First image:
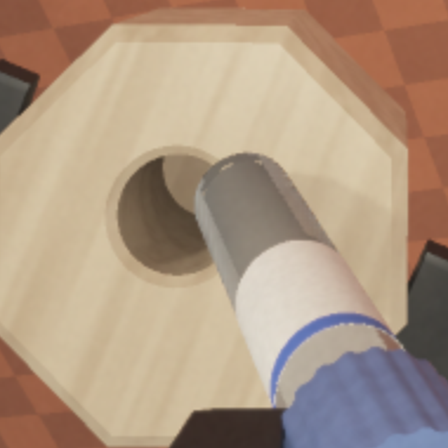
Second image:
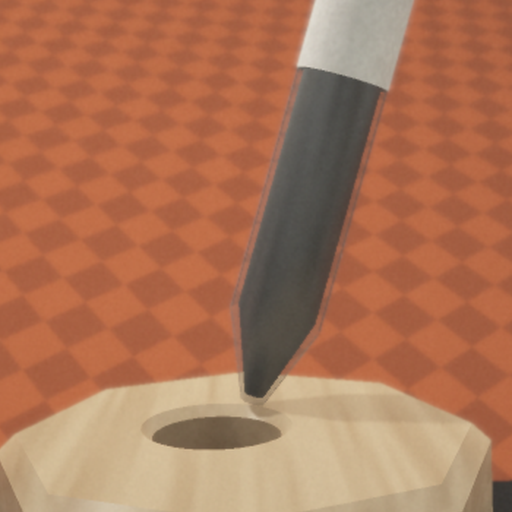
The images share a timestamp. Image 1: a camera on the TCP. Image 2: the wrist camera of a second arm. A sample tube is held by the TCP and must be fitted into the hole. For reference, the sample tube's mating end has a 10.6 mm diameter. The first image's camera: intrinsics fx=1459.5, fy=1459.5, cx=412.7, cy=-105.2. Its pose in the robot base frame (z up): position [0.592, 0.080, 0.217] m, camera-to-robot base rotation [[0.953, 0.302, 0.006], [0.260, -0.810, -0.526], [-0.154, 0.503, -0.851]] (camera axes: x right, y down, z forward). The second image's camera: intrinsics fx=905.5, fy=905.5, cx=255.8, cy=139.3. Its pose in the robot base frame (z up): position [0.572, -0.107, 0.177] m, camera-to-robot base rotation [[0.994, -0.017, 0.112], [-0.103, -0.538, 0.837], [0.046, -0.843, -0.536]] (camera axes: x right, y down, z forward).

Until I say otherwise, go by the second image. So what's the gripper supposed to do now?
Tilt the sample tube's back end 17° to the left, pivoting on its tip. Move the sample tube 3.9 mm to the left and 6.7 mm toward the viewer. Then slide it straight in.
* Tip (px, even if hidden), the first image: [230, 175]
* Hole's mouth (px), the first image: [176, 216]
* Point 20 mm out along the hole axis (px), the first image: [145, 256]
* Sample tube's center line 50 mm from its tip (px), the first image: [326, 356]
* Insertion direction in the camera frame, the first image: [-0.01, 0.02, 1.00]
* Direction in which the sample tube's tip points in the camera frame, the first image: [-0.27, -0.10, 0.96]
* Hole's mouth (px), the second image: [216, 424]
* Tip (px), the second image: [252, 401]
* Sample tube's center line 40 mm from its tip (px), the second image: [347, 60]
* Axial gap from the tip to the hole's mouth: 0.5 mm
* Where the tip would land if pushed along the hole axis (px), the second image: [252, 405]
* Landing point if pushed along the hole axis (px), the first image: [231, 174]
